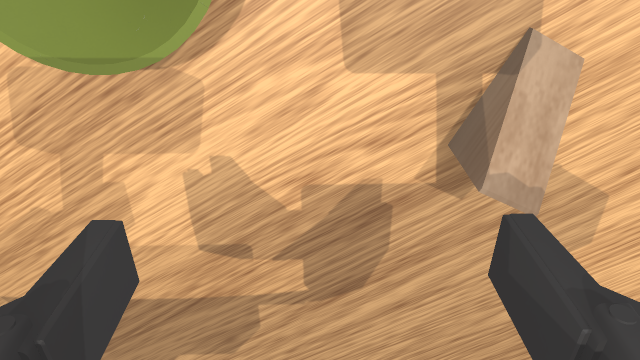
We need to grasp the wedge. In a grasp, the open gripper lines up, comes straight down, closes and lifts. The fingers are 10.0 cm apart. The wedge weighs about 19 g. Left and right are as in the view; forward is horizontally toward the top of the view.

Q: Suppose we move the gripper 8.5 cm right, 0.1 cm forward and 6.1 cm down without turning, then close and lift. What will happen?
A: It's held firmly, and lifts cleanly.

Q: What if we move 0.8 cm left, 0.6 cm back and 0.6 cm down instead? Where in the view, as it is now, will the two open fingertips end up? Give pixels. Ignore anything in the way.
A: (114, 254) and (454, 249)

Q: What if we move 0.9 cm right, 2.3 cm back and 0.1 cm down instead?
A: (181, 309) and (507, 303)

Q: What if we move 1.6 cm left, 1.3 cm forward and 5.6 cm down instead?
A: (137, 129) and (404, 125)

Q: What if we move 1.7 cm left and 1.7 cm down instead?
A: (97, 216) and (420, 211)
